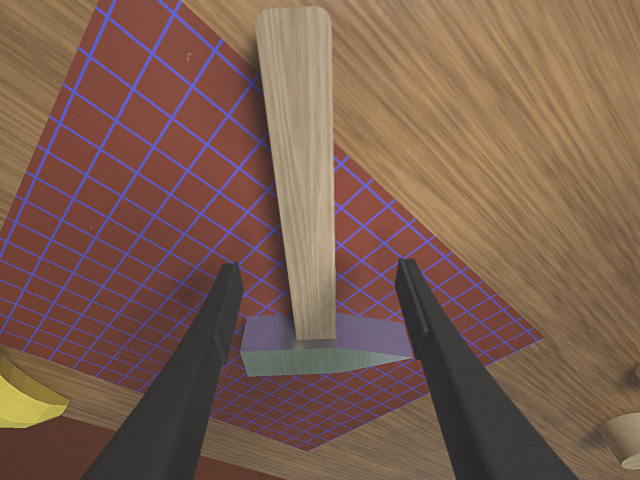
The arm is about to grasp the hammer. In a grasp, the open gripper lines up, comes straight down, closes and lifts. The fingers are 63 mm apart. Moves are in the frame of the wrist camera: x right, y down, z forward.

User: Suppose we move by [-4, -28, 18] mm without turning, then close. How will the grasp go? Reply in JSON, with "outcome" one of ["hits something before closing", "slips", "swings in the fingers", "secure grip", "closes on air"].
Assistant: {"outcome": "swings in the fingers"}
